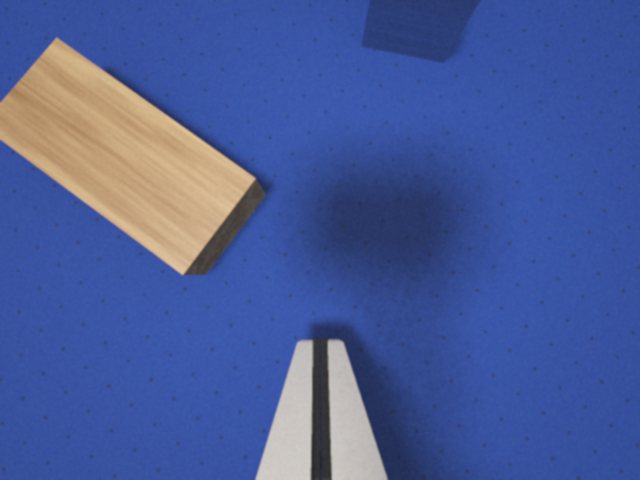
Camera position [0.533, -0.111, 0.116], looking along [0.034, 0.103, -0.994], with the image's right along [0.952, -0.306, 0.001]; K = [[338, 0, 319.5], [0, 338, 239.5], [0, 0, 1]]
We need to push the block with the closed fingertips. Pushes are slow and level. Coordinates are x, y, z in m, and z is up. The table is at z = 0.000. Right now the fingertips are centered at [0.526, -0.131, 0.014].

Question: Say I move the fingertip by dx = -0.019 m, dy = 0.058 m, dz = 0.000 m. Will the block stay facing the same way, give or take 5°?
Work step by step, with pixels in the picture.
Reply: The push goes from [320, 348] to [205, 185].
In the picture, it goes mostly up.
The center of mass is at [135, 162]. Projected to the push's height, it's at [127, 157].
The push's line passes right of the center of mass.
Pushing up, right of the center of mass, turns it counterclockwise.
Answer: No.

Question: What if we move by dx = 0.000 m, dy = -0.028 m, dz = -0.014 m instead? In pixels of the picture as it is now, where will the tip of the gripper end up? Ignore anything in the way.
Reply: [346, 424]

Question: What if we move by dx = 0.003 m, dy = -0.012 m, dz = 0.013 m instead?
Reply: [348, 402]

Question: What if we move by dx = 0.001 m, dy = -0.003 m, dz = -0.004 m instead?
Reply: [327, 355]
